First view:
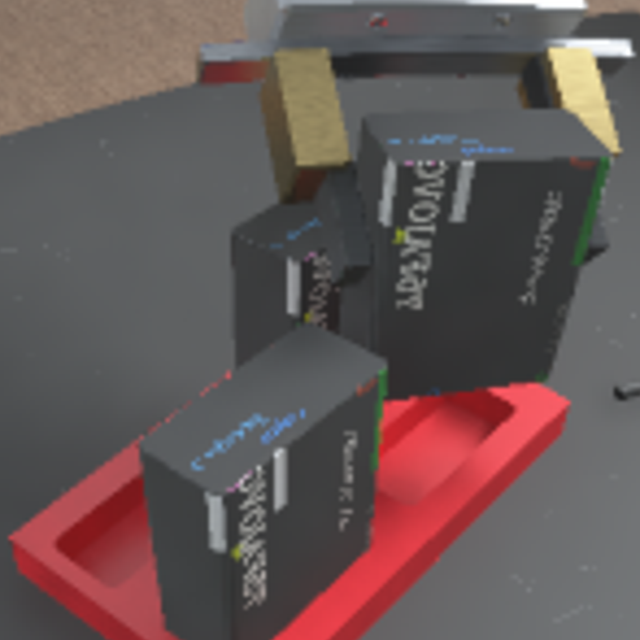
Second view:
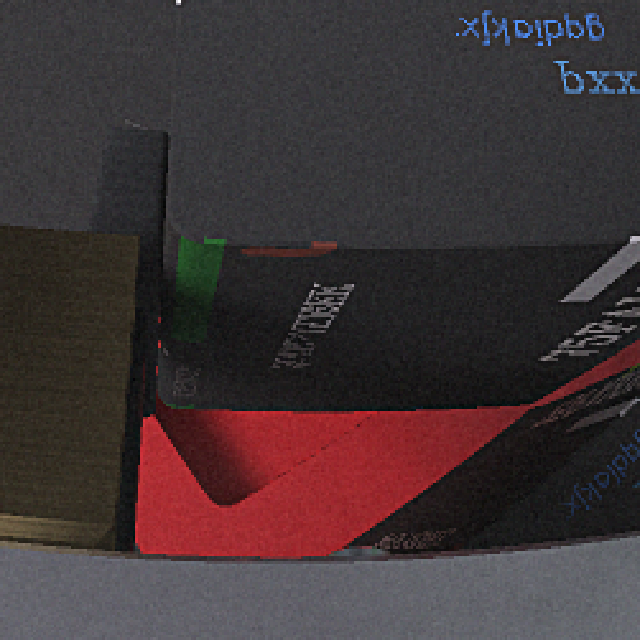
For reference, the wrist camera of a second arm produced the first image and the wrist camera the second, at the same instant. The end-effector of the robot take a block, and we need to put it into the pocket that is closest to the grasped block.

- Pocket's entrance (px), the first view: (433, 435)
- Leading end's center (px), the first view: (443, 363)
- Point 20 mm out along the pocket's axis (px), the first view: (440, 384)
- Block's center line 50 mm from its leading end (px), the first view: (473, 215)
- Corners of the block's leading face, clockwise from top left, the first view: (332, 347), (517, 326), (552, 382), (360, 407)
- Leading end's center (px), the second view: (355, 330)
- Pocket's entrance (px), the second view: (319, 363)
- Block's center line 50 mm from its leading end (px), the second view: (441, 209)
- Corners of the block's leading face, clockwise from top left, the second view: (164, 245), (529, 250), (545, 404), (155, 407)
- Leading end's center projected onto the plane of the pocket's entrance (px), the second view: (320, 363)
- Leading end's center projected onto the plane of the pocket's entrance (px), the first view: (433, 435)
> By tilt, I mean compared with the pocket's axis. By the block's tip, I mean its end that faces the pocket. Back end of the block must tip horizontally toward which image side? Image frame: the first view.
Left
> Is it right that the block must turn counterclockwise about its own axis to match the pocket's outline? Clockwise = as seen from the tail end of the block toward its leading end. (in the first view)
Yes
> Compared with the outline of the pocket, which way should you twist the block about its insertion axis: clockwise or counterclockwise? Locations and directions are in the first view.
Twist it counterclockwise.
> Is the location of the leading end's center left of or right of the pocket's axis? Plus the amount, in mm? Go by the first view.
0.0 mm
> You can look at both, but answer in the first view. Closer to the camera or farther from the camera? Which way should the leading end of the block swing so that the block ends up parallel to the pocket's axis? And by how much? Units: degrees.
Closer, 1.2°
